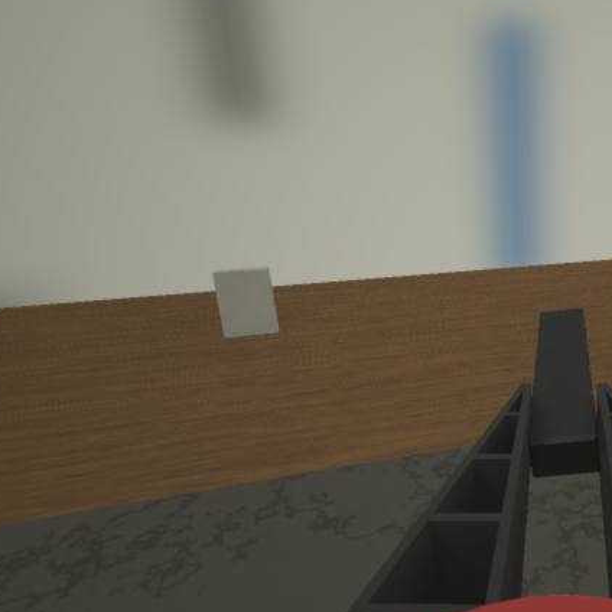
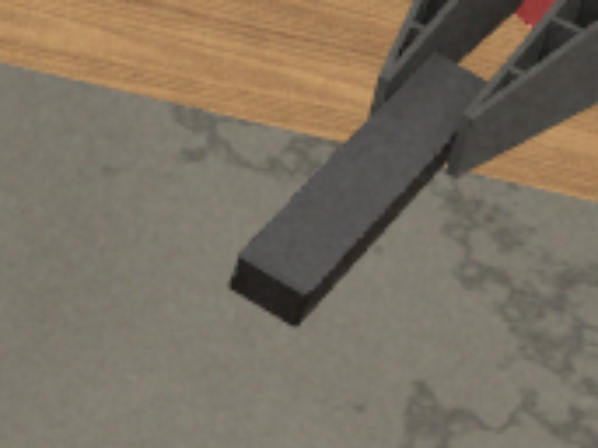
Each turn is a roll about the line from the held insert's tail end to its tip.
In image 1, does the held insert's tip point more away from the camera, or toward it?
away
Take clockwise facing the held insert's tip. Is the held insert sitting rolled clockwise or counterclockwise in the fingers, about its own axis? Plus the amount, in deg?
clockwise, 6°
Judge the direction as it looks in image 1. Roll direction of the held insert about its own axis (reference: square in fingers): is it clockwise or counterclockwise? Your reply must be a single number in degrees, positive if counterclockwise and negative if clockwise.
6
